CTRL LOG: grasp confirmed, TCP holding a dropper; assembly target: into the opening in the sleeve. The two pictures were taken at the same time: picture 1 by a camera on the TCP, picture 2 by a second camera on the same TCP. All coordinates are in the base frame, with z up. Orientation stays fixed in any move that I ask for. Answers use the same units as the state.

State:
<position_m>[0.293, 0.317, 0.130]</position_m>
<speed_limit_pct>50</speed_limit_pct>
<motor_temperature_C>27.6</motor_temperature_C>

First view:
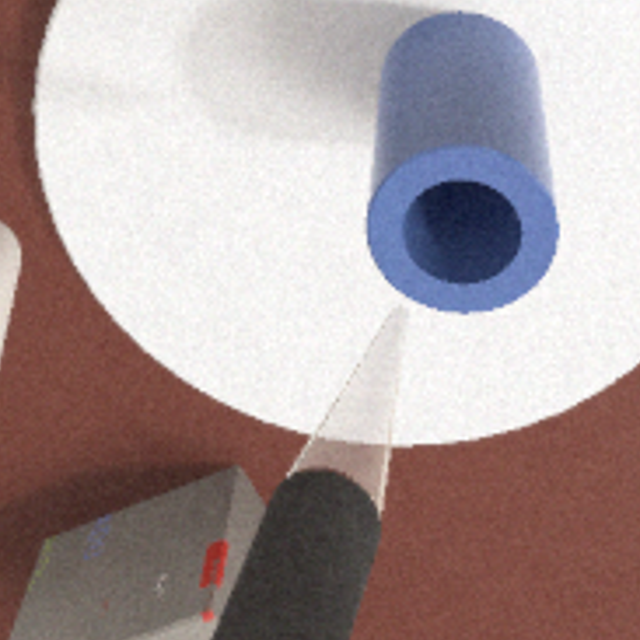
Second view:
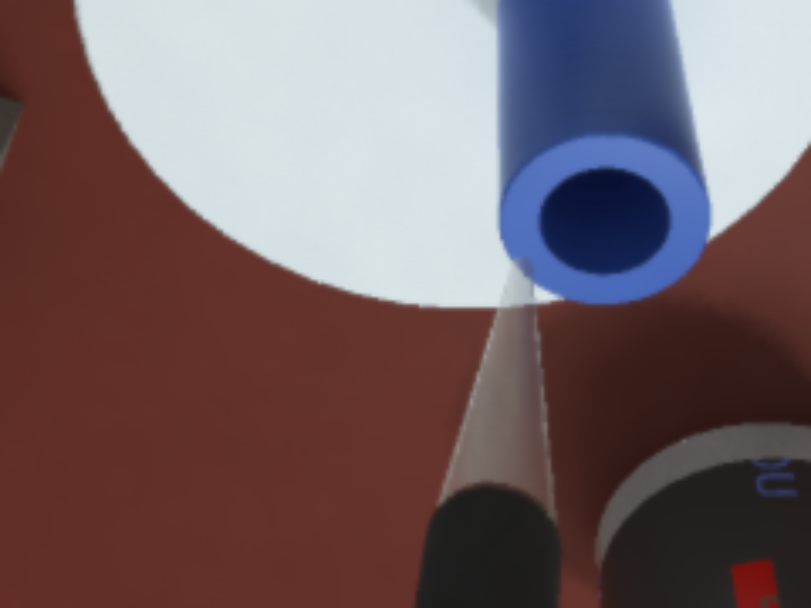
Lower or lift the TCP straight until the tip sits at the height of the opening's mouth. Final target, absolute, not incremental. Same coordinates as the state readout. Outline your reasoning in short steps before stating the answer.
Now at [0.293, 0.317, 0.130]
Move by [0.000, 0.000, -0.009]
x: 0.293 + 0.000 = 0.293
y: 0.317 + 0.000 = 0.317
z: 0.130 - 0.009 = 0.121
So: [0.293, 0.317, 0.121]
